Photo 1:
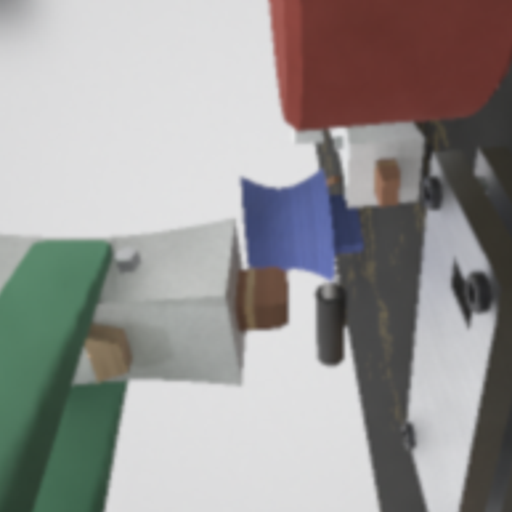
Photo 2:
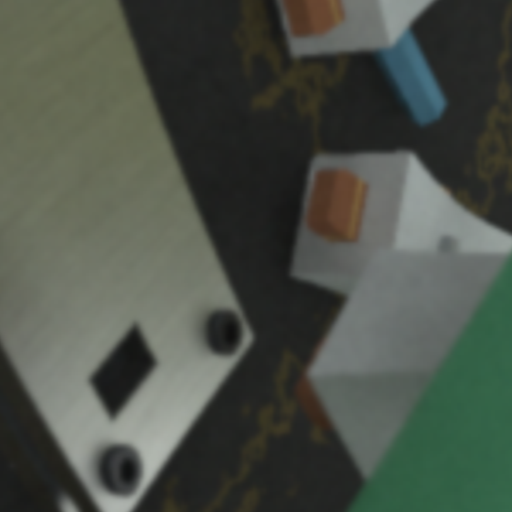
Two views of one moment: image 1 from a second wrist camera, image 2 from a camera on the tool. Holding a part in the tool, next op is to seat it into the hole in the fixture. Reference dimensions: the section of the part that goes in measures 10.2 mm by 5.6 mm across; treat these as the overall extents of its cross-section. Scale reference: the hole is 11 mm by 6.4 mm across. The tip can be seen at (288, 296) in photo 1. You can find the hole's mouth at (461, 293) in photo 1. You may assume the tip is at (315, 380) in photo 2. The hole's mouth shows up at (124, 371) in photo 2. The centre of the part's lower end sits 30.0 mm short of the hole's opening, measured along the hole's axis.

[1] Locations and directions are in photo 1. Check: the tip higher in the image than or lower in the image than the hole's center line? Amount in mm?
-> 2 mm higher
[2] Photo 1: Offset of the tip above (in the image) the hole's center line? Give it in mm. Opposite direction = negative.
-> 2
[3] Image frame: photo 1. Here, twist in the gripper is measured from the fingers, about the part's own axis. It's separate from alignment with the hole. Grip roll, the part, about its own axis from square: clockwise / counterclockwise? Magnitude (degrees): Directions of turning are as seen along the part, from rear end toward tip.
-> 0.0°
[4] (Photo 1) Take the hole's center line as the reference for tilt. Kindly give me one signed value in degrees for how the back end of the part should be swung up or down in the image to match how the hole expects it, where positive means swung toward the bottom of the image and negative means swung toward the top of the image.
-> +1.9°
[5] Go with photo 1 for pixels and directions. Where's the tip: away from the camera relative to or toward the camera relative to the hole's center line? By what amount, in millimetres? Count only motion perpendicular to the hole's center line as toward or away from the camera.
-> 1 mm away
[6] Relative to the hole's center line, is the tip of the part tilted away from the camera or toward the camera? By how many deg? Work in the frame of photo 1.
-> 4.7° toward
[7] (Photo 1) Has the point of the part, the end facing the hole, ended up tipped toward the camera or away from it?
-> Toward the camera
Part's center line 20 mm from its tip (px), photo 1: (175, 303)
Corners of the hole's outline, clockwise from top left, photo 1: (454, 258), (473, 301), (468, 329), (450, 286)
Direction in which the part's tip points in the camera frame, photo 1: [1.00, -0.07, -0.07]
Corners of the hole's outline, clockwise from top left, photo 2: (136, 323), (156, 363), (112, 419), (90, 379)
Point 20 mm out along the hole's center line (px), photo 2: (238, 379)
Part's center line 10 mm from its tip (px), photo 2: (387, 377)
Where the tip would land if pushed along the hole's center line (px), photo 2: (135, 368)
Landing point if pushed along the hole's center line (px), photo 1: (459, 280)
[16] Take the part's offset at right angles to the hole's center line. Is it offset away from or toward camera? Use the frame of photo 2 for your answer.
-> Away
